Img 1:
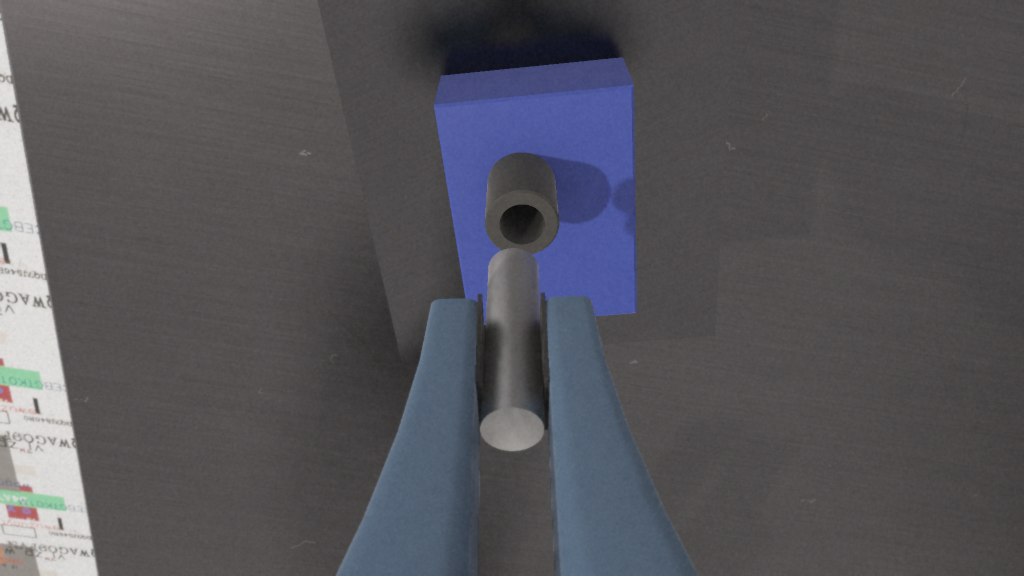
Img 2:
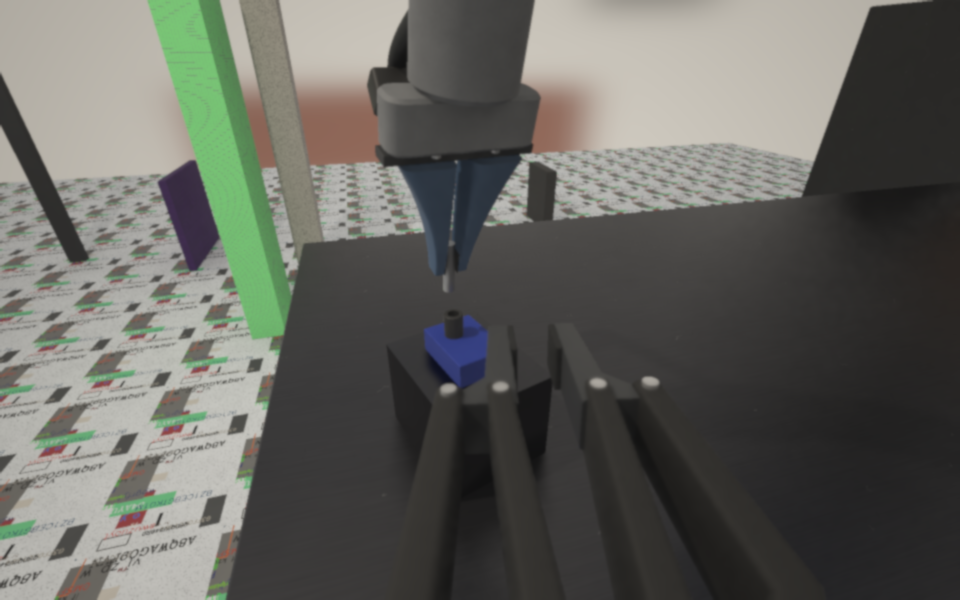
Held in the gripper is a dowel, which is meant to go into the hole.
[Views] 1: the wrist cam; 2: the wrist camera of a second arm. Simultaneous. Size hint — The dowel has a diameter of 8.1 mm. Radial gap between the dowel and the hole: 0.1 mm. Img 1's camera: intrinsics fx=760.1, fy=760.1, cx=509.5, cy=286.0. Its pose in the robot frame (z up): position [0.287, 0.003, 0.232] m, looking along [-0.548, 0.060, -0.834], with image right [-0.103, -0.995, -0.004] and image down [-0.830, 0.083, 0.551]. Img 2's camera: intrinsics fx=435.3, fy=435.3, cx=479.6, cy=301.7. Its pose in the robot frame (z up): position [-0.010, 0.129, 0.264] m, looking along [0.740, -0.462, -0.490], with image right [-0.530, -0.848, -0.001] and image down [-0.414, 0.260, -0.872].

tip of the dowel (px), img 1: [513, 268]
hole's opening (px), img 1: [522, 224]
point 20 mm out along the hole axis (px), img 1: [523, 284]
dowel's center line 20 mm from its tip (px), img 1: [512, 353]
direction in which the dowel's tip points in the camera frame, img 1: [0.01, -0.61, 0.79]
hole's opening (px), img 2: [453, 313]
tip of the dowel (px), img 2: [449, 289]
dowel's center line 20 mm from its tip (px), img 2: [448, 263]
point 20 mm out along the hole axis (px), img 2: [452, 287]
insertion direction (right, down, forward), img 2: [0.00, 0.87, 0.49]
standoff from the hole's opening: 18.4 mm
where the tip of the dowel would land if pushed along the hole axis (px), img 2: [450, 312]
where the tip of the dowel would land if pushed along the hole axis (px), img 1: [513, 214]

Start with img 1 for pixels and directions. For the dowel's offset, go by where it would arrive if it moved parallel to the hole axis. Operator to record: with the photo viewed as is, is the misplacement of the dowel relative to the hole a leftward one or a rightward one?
Leftward

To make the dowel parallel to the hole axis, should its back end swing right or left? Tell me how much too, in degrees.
0°

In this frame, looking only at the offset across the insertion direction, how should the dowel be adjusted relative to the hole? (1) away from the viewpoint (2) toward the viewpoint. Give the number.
1

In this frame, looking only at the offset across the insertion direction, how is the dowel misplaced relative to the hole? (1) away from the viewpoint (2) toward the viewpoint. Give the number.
2

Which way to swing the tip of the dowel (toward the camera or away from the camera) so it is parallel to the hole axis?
away

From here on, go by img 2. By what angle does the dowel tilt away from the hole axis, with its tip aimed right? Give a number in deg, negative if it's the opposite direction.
-1

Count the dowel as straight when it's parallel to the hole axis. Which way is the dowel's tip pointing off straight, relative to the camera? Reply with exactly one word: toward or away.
away

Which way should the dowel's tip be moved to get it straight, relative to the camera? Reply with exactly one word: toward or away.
toward
